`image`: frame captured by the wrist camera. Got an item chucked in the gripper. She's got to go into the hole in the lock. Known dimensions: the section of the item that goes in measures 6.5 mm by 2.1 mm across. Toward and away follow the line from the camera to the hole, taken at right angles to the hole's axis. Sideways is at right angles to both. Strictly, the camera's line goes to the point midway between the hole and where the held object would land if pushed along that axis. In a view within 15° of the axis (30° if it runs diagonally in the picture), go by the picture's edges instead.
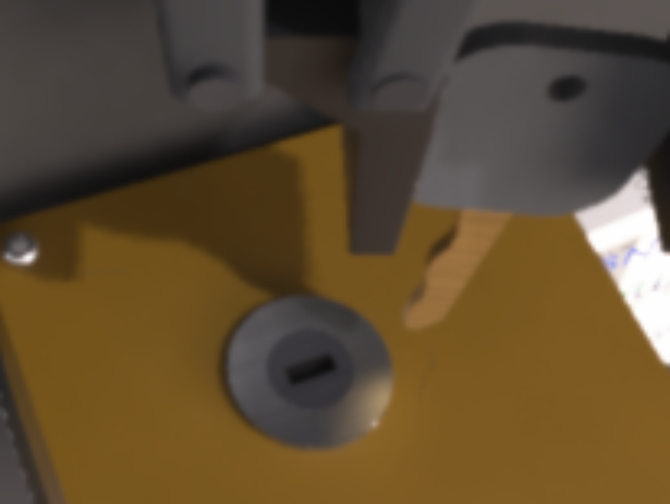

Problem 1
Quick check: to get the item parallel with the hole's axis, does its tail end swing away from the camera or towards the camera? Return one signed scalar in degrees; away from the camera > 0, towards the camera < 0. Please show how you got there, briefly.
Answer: Tip at (411, 321)
50 mm back along its center line: (561, 79)
If it were straight, that would be at (511, 97)
The difference has a component of 35.0 px away from the camera
At about 7.69 px/mm, that's 35.0 / 7.69 = 4.6 mm
Its tail end leans asin(4.6 / 50) = 5° that way, so its tip points towards the camera
So: -5

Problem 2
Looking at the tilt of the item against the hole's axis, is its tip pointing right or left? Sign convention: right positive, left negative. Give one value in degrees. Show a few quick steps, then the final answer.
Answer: Tip at (411, 321)
50 mm back along its center line: (561, 79)
If it were straight, that would be at (511, 97)
The difference has a component of 41.9 px right
At about 10.14 px/mm, that's 41.9 / 10.14 = 4.1 mm
Its tail end leans asin(4.1 / 50) = 5° that way, so its tip points left
So: -5

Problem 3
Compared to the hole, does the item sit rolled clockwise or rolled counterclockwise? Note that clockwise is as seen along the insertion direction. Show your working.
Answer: Across its tip, its midline runs from (404, 321) to (418, 322)
Matched to the hole, that would run from (404, 323) to (417, 320)
So it's rolled about 21° clockwise
So: Clockwise

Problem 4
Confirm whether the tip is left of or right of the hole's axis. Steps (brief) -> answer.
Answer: Tip at (411, 321), hole at (310, 369)
Gap along the axis ≈ 9.3 mm
Pushed straight in, it lands at (398, 351)
Its miss has a component of 75.3 px right
Scale that way ≈ 7.12 px/mm
Offset = 75.3 / 7.12 = 10.6 mm
So: Right

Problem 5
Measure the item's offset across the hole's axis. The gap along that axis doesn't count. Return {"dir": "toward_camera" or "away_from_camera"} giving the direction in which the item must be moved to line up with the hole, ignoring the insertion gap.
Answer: {"dir": "toward_camera"}

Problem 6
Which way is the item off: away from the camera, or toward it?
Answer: away

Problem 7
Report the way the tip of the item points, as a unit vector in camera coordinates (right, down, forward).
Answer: [-0.16, 0.52, 0.84]

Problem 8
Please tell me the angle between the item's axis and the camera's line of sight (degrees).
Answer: 35°

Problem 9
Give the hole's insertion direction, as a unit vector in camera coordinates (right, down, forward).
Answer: [-0.05, 0.48, 0.88]
